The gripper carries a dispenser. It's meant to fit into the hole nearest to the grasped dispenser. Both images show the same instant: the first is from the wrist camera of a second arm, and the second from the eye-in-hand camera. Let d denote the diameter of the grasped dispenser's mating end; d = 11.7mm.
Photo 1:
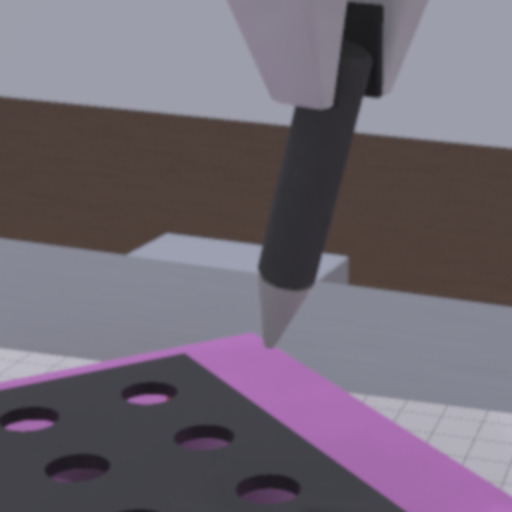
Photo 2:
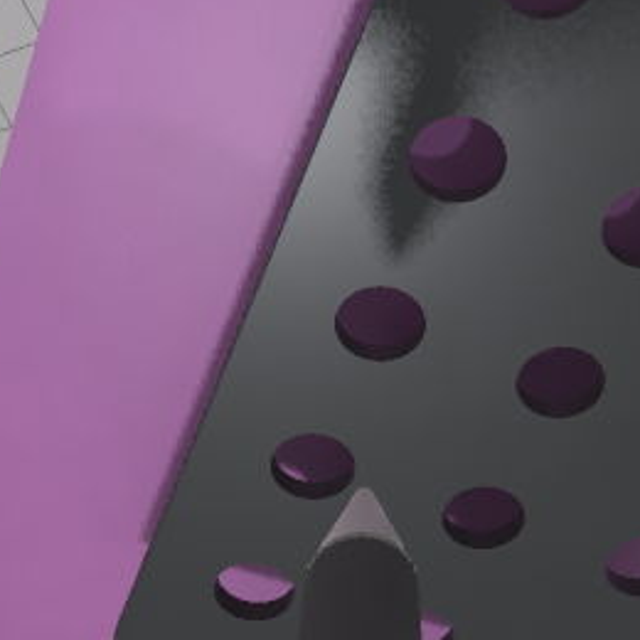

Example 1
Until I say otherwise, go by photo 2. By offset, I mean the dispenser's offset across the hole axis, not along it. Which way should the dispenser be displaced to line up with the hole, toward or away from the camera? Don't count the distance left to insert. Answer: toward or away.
toward
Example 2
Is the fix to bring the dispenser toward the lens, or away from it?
Toward the lens, 1 mm.
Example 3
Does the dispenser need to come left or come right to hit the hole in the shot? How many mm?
Right, 1 mm
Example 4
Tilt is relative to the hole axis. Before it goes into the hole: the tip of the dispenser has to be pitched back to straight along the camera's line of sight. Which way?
Toward the lens
